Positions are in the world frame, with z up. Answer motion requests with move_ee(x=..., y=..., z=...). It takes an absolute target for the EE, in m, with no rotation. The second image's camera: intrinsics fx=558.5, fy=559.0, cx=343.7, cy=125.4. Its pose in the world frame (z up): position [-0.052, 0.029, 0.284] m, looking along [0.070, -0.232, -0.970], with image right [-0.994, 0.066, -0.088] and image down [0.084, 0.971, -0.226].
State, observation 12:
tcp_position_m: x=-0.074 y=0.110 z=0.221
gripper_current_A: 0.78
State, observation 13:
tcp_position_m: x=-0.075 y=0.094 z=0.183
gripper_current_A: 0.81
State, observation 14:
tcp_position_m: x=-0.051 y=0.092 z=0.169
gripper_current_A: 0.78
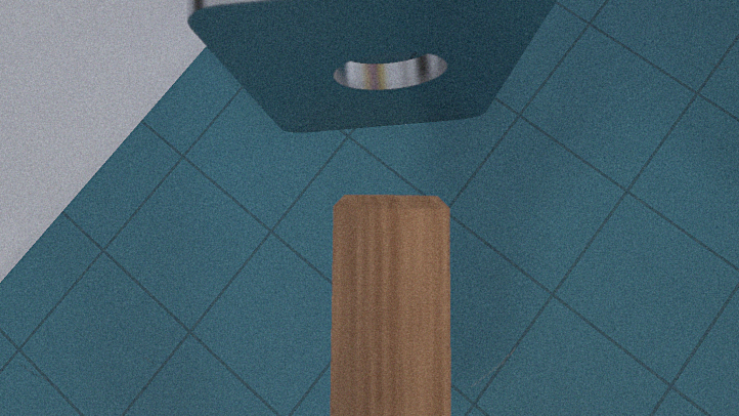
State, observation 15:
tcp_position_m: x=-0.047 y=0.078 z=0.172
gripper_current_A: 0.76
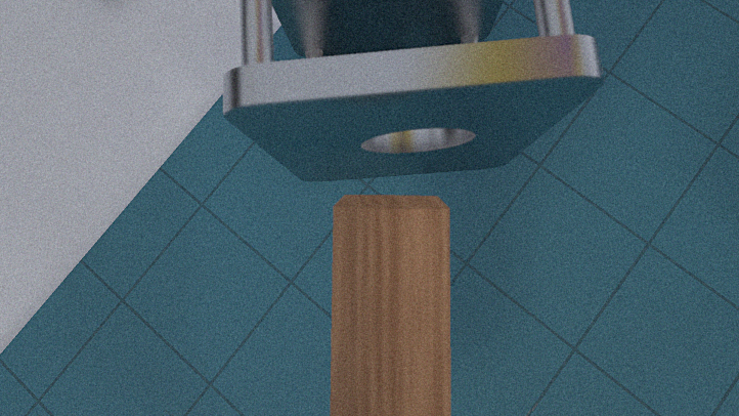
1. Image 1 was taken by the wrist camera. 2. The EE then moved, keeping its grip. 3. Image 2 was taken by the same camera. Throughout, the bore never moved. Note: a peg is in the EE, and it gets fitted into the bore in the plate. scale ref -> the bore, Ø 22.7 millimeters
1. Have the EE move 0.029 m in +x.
move_ee(x=-0.018, y=0.078, z=0.172)

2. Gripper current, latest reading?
0.76 A

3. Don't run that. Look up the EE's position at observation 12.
x=-0.074 y=0.110 z=0.221
